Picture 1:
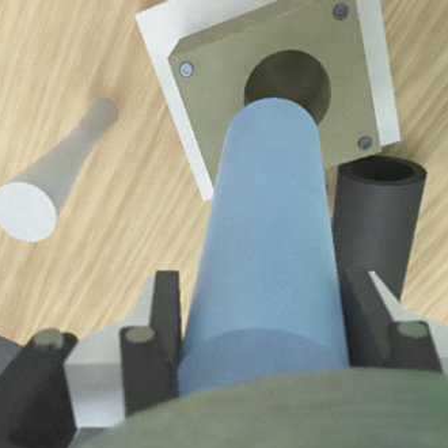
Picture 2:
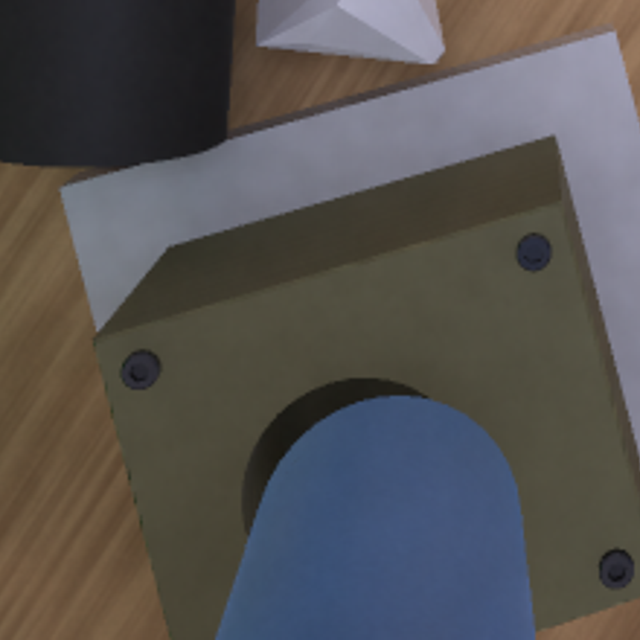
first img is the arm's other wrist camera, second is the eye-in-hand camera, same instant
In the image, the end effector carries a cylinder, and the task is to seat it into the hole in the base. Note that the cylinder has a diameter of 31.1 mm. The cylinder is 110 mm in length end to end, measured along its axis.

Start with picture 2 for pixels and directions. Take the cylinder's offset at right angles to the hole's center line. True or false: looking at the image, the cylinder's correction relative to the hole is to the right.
False
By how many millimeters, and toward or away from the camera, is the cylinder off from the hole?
9.4 mm toward the camera.
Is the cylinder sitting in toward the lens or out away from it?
in
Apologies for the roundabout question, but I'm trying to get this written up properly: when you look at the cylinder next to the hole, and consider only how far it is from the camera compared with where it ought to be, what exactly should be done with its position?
Move it farther from the camera
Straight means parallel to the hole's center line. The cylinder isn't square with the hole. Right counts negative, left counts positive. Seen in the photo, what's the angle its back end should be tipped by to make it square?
2°
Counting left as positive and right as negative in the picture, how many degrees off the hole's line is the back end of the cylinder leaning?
-2°
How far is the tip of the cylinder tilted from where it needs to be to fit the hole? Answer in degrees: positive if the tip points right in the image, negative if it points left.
-2°
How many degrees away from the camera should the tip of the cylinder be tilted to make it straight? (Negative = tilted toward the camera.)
-5°
